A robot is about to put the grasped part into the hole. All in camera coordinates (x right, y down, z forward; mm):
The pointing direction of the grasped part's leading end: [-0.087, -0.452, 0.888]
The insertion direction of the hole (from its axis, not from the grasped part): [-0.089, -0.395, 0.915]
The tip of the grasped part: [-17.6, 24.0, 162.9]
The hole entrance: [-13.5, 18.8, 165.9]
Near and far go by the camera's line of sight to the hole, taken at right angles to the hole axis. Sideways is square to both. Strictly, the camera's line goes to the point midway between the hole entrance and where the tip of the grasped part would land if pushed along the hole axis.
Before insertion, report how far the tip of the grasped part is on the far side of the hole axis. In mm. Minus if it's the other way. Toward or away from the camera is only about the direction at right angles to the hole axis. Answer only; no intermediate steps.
3.8

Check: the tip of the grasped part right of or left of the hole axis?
left

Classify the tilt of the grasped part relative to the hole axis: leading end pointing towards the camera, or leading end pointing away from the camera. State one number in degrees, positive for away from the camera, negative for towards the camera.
-3.6

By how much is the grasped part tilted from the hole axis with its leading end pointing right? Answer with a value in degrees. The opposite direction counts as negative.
0.0
